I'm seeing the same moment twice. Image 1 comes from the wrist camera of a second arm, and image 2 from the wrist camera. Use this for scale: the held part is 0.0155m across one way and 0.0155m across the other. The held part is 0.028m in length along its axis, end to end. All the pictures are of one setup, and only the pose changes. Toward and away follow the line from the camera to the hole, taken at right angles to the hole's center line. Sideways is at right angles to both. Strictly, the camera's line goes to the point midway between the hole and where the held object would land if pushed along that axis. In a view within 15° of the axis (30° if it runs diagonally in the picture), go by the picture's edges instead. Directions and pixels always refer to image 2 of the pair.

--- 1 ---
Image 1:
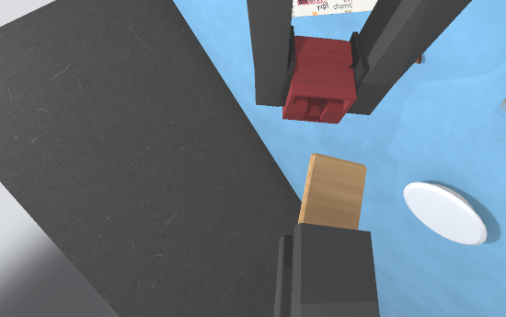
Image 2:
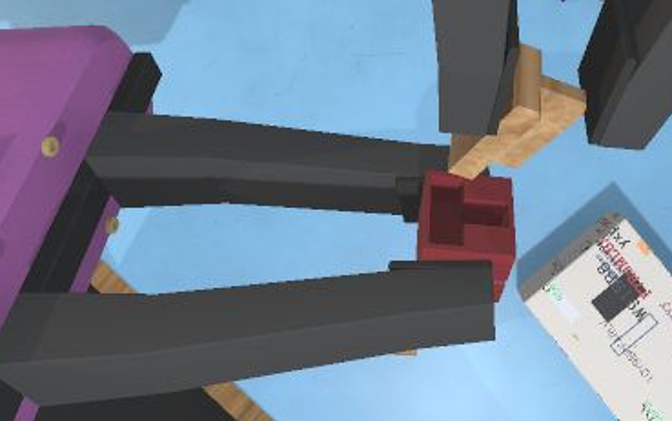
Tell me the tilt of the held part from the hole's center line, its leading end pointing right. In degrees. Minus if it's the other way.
-20
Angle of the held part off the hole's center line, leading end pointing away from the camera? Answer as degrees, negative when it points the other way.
4
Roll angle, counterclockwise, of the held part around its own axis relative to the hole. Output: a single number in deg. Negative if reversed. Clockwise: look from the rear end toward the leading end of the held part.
-2
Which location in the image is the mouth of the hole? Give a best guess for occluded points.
[469, 211]

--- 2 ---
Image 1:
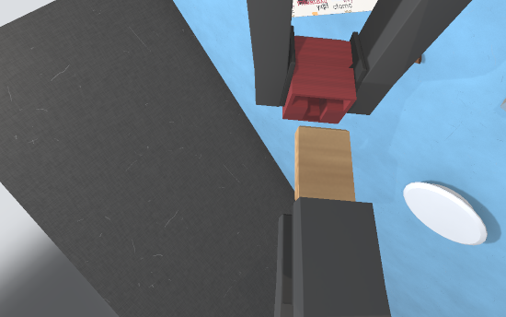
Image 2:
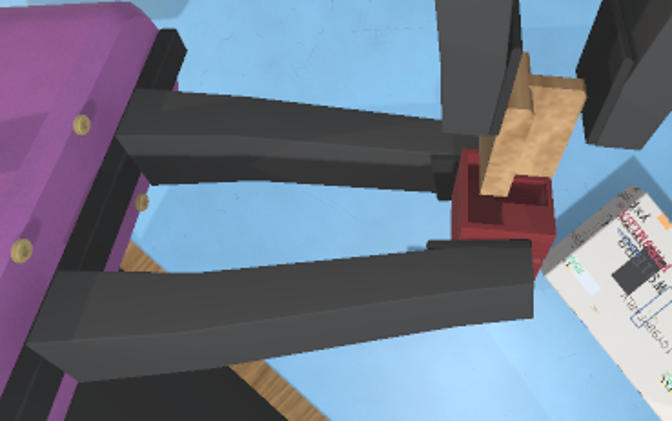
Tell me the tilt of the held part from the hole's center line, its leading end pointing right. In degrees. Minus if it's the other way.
0
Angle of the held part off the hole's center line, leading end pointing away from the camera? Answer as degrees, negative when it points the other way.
0
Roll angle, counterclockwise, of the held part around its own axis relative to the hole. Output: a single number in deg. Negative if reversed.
0
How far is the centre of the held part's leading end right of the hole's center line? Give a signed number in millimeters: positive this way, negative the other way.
0.0
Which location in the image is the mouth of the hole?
[507, 190]

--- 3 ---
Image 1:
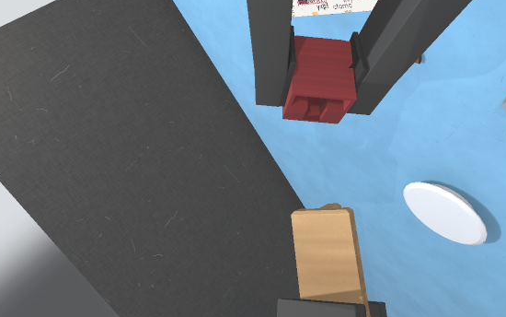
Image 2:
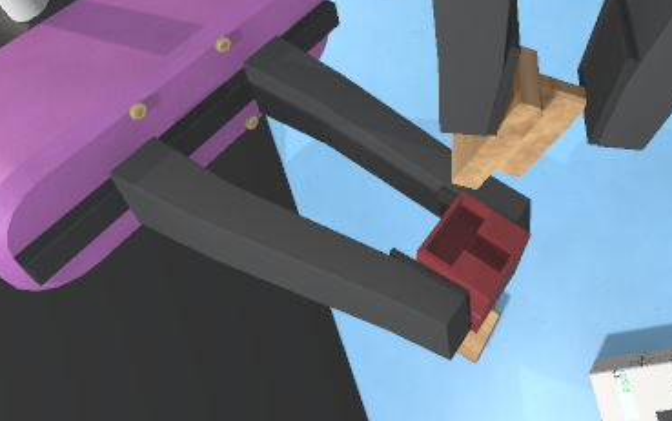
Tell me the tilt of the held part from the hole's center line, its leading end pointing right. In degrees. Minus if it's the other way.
-17
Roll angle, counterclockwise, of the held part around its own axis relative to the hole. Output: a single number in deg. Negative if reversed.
32
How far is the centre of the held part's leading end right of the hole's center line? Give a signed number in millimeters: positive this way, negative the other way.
-2.9
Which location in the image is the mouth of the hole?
[475, 241]
